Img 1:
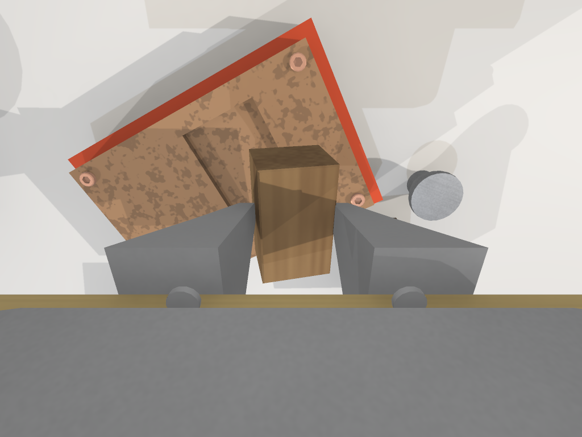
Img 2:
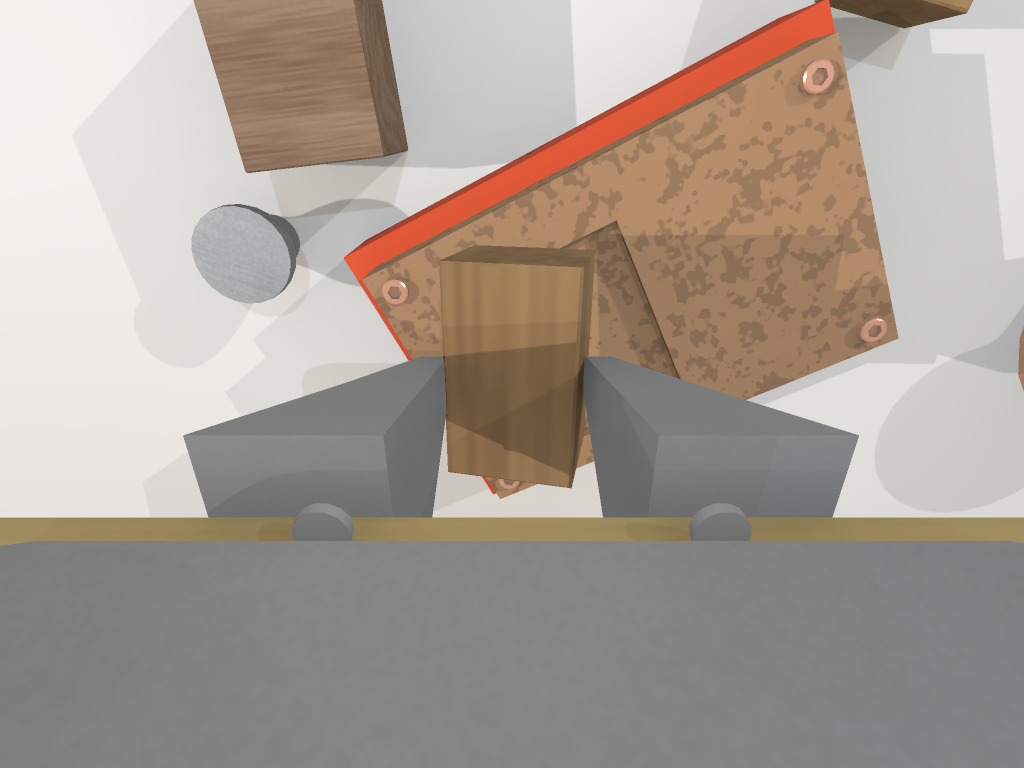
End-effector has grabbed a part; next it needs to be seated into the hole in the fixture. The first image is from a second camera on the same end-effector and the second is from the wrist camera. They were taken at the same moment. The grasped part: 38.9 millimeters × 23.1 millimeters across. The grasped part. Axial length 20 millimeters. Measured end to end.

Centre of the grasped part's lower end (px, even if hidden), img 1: (284, 200)
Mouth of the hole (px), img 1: (247, 171)
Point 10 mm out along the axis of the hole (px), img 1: (244, 179)
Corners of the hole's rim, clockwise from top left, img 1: (182, 135), (252, 97), (306, 203), (243, 231)
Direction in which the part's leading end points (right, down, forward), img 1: [-0.23, -0.48, 0.84]
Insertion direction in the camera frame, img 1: [0.00, -0.44, 0.90]
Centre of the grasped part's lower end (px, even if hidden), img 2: (531, 345)
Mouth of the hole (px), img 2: (592, 341)
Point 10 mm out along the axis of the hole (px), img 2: (598, 357)
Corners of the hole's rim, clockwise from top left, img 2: (489, 282), (616, 220), (686, 393), (572, 440)
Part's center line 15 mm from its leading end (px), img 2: (515, 370)
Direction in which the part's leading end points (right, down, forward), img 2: [0.23, -0.36, 0.90]
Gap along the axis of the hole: 16.8 mm
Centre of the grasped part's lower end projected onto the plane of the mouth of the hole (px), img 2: (529, 318)
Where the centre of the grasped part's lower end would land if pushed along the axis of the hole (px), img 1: (285, 184)

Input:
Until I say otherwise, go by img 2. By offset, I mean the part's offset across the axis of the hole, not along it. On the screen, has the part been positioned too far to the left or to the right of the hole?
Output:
It has been positioned too far to the left.

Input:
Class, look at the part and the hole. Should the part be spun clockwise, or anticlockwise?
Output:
anticlockwise

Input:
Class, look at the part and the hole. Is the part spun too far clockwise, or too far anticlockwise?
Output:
clockwise

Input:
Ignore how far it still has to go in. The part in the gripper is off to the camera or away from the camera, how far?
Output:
To the camera, 9.2 mm.

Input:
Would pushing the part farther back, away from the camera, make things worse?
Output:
No

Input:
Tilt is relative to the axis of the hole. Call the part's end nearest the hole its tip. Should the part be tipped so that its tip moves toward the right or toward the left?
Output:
Its tip should move toward the left.

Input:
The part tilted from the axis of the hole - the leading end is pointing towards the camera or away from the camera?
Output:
Away

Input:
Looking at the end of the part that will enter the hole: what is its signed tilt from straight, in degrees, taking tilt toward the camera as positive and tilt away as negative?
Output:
-7°
